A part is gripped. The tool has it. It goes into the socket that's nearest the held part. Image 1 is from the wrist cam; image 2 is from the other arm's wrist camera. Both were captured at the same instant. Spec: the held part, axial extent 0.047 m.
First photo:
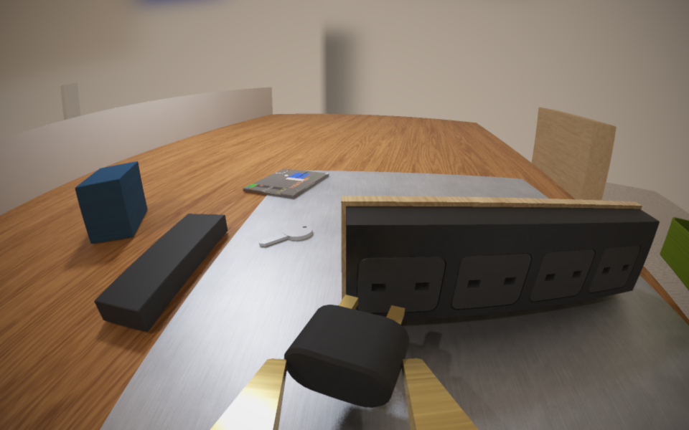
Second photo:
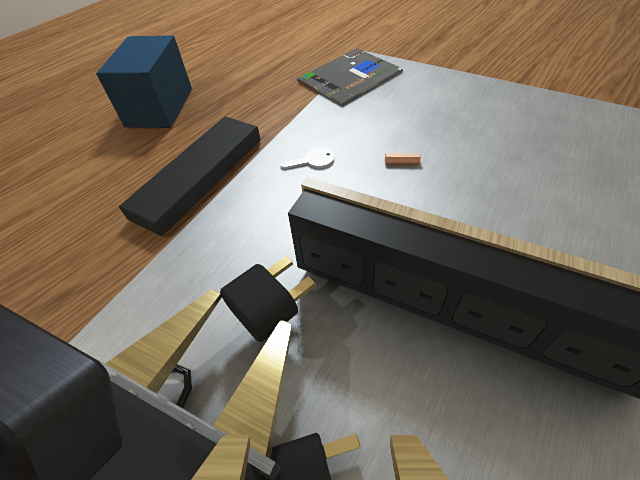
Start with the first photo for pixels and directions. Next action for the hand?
Tilt the part's tail end 21° right and 5° away from the camera, pivoting on its tip. Move the part 13.6 mm right and 4.1 mm away from the camera. Then push it straight in.
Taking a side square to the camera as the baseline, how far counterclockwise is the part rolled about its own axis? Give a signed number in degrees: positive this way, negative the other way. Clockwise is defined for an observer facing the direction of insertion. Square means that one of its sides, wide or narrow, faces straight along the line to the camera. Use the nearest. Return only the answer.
+17
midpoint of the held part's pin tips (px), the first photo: (374, 304)
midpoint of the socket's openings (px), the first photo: (400, 287)
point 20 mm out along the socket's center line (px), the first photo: (407, 313)
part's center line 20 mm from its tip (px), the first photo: (359, 333)
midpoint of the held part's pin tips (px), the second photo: (300, 269)
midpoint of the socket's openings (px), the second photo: (331, 261)
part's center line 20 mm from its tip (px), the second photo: (275, 288)
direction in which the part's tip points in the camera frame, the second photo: [0.75, -0.54, 0.39]
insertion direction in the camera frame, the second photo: [0.44, -0.72, 0.54]
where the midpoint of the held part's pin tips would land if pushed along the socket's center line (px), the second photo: (311, 253)
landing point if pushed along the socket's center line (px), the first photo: (372, 286)
